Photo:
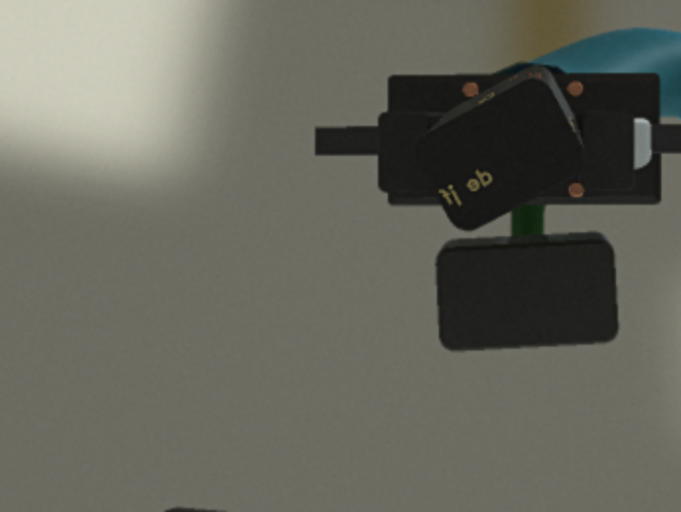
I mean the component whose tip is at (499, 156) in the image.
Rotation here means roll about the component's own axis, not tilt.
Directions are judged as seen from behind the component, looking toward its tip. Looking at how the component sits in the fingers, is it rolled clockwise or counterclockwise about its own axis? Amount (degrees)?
Clockwise, 28°
